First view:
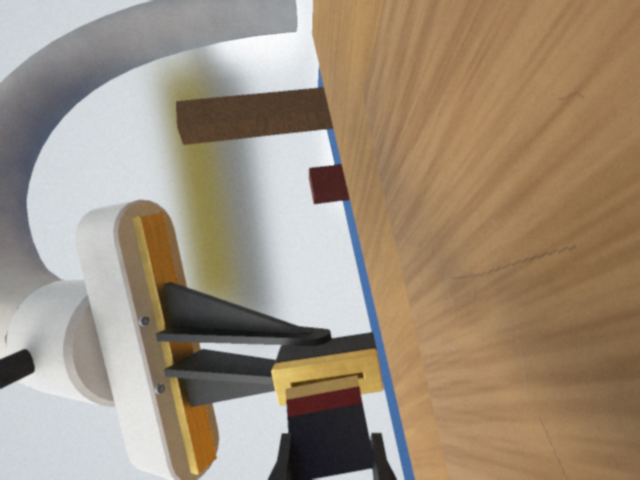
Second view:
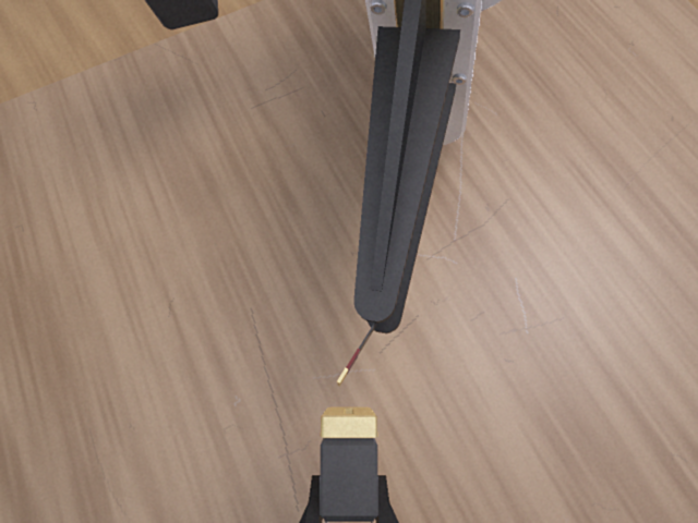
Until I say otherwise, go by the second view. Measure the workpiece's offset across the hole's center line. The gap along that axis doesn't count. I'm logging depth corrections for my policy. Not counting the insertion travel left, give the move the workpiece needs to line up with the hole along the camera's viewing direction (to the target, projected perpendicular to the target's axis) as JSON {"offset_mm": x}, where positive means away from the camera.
{"offset_mm": 1.2}

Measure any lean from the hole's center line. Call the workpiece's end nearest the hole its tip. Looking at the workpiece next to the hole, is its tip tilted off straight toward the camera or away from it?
Its tip is tilted off toward the camera.

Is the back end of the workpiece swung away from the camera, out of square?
Yes

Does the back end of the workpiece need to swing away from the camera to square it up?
No

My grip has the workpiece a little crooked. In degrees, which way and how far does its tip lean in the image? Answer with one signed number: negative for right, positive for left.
32°

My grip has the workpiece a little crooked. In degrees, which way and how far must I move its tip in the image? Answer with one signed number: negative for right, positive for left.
-32°

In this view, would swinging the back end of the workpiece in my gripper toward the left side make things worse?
No

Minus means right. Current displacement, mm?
2.9 mm

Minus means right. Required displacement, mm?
-2.9 mm

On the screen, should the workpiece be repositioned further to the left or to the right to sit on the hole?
It should be repositioned further to the right.
